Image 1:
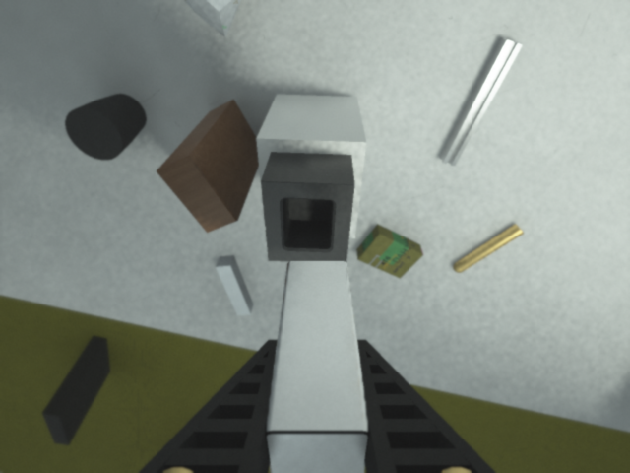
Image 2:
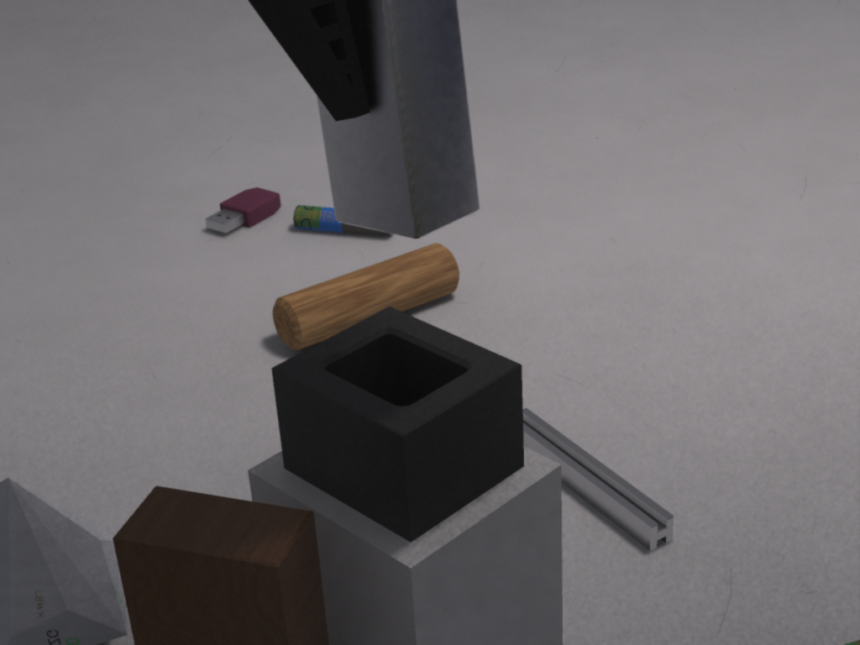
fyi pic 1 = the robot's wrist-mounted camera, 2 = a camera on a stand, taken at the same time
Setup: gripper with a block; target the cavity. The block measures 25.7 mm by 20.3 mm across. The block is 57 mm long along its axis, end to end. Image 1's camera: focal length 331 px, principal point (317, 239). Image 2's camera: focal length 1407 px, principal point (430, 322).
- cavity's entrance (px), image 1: (307, 226)
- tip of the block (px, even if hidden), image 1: (317, 290)
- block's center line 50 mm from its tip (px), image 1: (317, 433)
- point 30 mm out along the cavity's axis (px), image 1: (302, 275)
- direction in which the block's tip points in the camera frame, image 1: [0.00, -0.52, 0.85]
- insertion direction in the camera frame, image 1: [0.03, -0.62, 0.78]
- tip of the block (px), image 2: (407, 215)
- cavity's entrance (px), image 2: (395, 365)
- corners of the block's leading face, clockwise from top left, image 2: (336, 221), (398, 194), (479, 210), (417, 239)
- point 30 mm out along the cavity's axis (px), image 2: (386, 246)
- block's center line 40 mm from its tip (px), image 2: (383, 32)
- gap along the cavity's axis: 35.7 mm
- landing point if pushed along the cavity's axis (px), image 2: (417, 357)
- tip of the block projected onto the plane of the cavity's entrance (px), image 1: (320, 229)

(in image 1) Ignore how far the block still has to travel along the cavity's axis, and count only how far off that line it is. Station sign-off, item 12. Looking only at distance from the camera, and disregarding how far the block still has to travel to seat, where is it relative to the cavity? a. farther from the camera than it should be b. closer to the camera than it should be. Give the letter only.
a

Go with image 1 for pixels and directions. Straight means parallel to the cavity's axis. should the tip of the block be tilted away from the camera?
no

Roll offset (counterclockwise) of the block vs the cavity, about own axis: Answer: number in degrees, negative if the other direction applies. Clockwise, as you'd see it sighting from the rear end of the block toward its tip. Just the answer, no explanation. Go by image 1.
1.4

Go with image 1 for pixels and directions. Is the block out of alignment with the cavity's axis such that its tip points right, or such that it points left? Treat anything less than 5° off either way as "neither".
neither

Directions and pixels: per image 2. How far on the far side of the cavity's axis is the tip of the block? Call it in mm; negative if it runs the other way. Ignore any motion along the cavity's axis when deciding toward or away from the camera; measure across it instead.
2.6

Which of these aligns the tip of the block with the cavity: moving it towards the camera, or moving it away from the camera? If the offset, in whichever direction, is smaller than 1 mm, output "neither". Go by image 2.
towards

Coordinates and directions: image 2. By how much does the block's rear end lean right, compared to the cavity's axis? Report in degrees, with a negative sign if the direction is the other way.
-3.4

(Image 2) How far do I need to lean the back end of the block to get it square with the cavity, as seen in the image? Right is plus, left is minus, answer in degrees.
3.4°
